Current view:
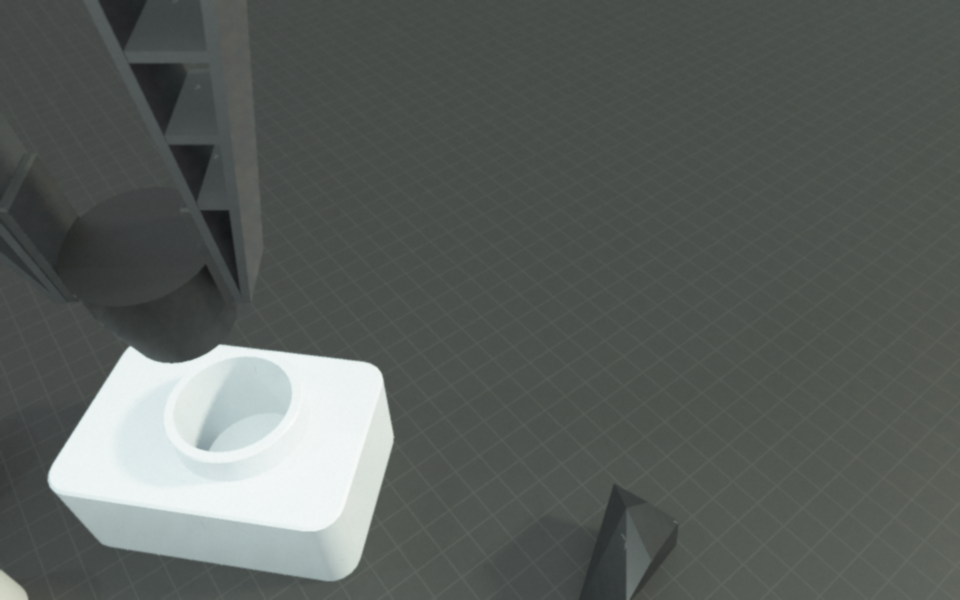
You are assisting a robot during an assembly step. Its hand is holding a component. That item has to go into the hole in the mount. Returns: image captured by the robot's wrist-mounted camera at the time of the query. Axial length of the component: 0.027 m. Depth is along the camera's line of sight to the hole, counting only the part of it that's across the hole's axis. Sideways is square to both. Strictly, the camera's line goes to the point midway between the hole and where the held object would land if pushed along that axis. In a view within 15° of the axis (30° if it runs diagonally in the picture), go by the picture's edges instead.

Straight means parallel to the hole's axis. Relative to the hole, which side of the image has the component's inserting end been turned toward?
Right
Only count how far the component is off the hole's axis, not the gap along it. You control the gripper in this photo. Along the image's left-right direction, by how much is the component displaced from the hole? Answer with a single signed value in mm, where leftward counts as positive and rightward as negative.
+2.2 mm
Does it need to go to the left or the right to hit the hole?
right
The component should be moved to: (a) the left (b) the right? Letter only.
b
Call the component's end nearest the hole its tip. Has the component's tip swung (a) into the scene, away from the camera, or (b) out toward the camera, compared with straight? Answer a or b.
a
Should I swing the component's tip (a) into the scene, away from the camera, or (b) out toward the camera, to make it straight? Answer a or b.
b
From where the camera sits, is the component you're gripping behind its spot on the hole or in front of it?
Behind
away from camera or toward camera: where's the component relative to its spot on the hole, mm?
away from camera, 4.4 mm
